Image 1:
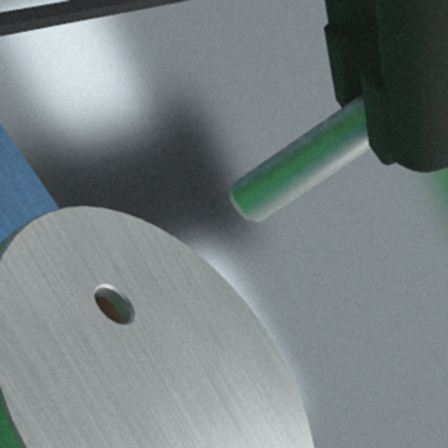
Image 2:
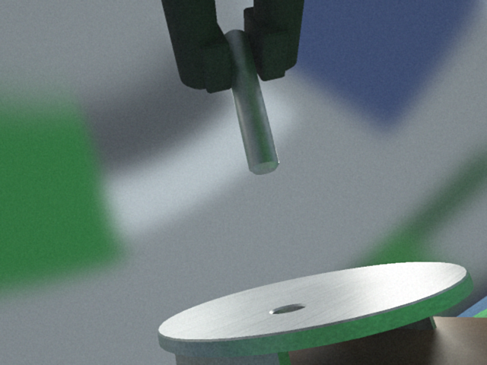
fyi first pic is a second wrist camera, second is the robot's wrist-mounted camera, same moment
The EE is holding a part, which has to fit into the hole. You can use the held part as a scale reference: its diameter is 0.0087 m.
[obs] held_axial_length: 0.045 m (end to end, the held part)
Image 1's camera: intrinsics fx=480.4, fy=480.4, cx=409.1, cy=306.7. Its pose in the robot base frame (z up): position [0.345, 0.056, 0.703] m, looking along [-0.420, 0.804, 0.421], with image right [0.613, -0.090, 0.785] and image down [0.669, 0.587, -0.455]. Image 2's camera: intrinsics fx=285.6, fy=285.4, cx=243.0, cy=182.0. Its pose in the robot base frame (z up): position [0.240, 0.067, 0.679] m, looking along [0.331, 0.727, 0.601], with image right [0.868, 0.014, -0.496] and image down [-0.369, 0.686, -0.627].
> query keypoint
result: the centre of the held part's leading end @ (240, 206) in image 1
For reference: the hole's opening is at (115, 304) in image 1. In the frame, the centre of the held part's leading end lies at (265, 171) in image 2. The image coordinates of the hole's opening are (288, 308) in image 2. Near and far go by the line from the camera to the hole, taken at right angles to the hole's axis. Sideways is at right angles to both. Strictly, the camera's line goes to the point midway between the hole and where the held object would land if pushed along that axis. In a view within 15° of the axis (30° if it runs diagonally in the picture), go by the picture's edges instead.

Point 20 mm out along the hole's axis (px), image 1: (190, 258)
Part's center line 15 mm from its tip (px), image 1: (303, 164)
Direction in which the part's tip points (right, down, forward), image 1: [-0.85, 0.51, 0.15]
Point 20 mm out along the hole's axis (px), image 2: (271, 233)
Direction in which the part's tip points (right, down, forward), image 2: [0.20, 0.95, -0.22]
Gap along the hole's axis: 36.7 mm
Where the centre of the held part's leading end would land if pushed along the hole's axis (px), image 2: (298, 310)
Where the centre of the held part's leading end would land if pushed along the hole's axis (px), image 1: (93, 298)

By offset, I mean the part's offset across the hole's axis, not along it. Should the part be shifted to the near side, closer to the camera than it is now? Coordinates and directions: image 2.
No

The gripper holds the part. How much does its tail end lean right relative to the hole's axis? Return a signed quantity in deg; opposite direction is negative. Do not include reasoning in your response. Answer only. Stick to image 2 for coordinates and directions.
0

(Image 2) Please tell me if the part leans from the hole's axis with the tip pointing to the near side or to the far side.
Far side
